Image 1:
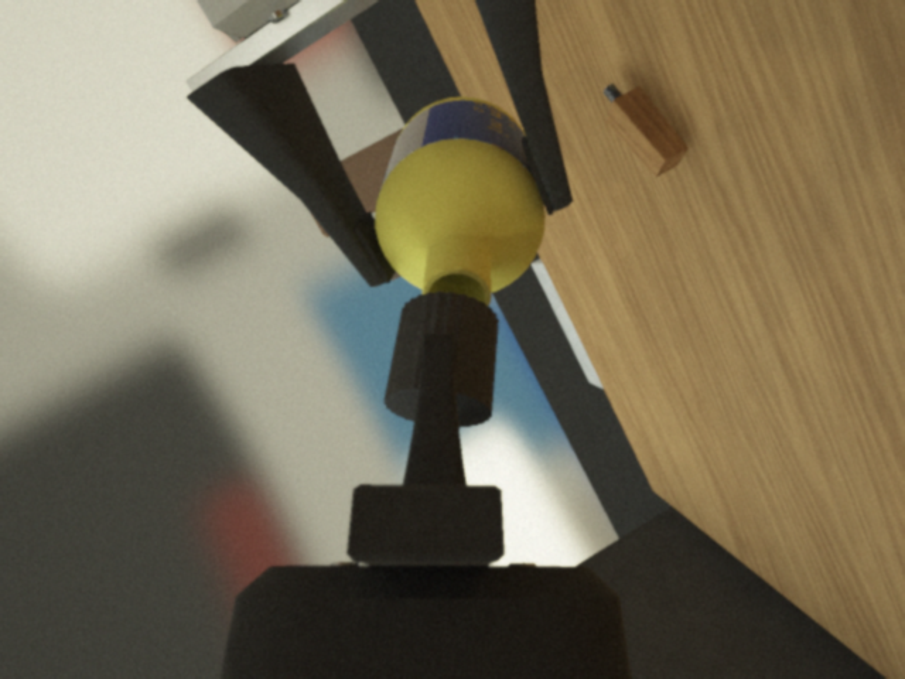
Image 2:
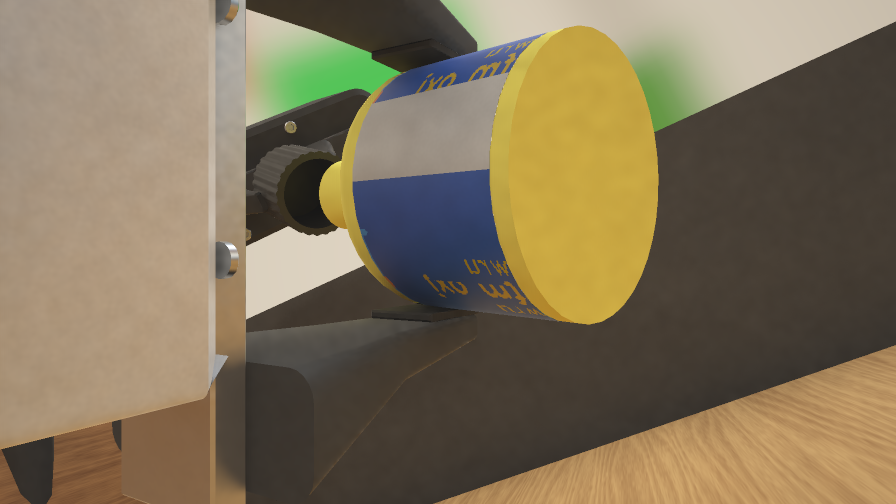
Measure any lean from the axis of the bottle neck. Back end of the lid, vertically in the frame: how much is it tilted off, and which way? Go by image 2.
9.7°, up
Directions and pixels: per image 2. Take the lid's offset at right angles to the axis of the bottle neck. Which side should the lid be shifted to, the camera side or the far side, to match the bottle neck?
The far side, 1.9 mm.
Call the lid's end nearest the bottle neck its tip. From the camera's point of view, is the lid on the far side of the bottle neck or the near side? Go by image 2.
The near side
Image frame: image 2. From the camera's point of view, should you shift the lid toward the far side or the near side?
The far side
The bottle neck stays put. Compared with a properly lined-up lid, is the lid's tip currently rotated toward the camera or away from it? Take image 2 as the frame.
The tip is rotated 14.6° toward the camera.
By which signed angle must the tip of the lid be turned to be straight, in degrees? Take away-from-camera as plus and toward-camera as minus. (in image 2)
+14.6°
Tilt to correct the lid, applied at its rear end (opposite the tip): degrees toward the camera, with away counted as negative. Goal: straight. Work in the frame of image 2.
14.6°
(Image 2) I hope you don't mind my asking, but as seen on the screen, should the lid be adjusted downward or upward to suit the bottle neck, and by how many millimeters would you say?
Downward, 0.9 mm
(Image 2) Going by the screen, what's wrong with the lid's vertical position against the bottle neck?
It's high
